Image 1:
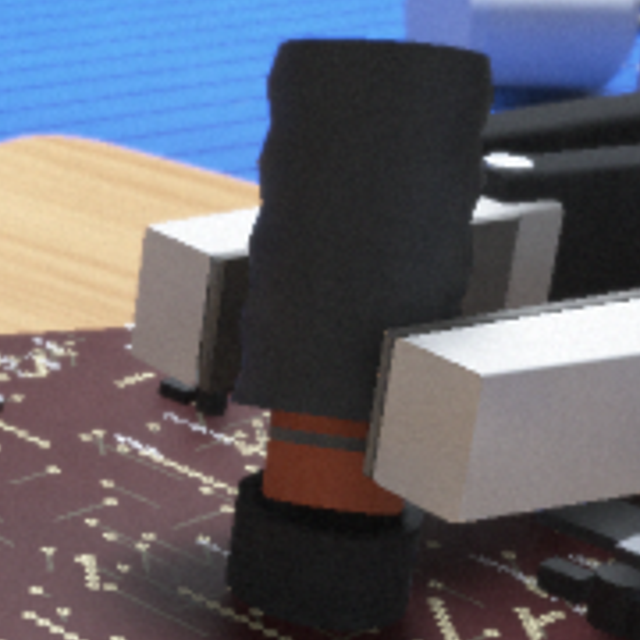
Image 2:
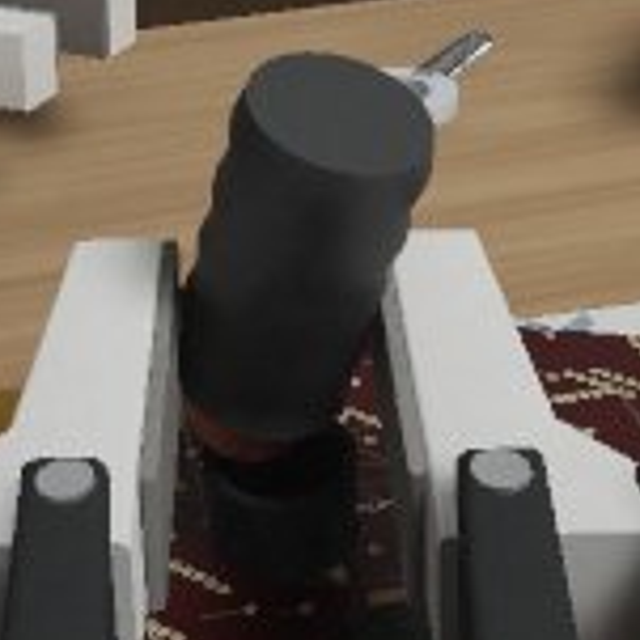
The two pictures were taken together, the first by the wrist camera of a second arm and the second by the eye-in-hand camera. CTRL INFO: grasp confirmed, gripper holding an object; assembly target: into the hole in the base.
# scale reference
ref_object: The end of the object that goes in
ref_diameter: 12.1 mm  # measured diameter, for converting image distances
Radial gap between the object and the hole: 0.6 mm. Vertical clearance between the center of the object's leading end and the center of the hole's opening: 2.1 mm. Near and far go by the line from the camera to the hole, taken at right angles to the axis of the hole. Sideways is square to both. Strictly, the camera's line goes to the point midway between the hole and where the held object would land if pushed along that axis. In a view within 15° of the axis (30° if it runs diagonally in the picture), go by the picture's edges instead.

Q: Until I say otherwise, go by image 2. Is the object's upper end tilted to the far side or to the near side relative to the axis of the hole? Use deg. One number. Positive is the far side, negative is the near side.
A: -13
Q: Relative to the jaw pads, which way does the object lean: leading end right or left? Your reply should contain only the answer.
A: Left
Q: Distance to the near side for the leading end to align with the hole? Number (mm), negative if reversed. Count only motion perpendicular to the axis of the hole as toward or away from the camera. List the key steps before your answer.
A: Image 2: leading end at [242, 416], hole at [279, 454]
Image 1: leading end at [330, 504], hole at [328, 501]
Let g be the gap along the axis, d the offset away from image 2's camera, and s the offset to the right in image 2
s ≈ -3.8 mm
In image 2 it looks 3.9 mm out along the axis: 0.79 g + 0.61 d + 0.01 s = 3.9
In image 1 it looks -0.2 mm out along the axis: 0.92 g - 0.29 d + 0.27 s = -0.2
Solving: g = 2.1 mm, d = 3.8 mm
=> 3.8
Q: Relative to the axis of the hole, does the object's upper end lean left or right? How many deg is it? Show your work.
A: Leading end at [242, 416]
30 mm back along its center line: [309, 207]
If it were straight, that would be at [231, 163]
The difference has a component of 75.8 px right
At about 10.15 px/mm, that's 75.8 / 10.15 = 7.5 mm
Its upper end leans asin(7.5 / 30) = 14° that way, so its leading end points left
=> Right, 14°
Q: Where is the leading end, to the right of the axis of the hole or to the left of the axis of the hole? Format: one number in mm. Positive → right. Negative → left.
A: -3.8
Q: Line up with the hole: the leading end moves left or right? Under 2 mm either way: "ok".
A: Right
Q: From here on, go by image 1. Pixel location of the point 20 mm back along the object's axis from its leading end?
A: [355, 288]
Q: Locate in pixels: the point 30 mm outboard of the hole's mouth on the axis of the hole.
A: [374, 198]
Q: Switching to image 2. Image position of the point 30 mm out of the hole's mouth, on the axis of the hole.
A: [271, 198]
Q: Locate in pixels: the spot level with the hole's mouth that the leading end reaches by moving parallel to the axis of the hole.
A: [243, 432]
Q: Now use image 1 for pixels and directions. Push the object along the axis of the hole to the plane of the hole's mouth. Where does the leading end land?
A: [327, 524]
